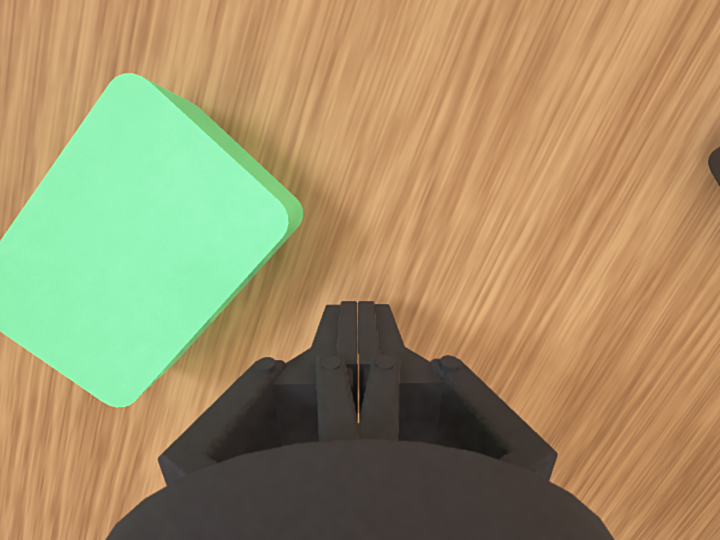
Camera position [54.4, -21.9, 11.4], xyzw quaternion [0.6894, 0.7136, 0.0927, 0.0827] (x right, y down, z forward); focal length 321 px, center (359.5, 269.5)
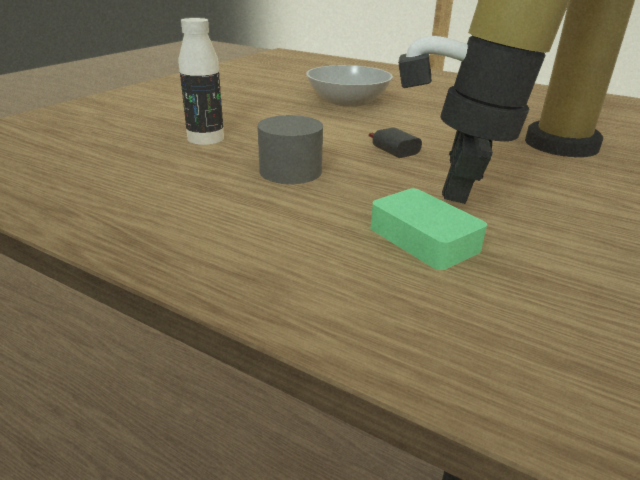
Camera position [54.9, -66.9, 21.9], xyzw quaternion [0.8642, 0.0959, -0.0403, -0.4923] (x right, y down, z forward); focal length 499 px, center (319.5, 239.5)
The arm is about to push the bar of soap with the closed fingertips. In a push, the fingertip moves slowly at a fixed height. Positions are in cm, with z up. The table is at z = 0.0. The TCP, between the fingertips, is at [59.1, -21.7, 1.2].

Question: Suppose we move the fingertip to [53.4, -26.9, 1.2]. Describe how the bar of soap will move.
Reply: It slides, and turns counterclockwise by about 50° (seen from above).
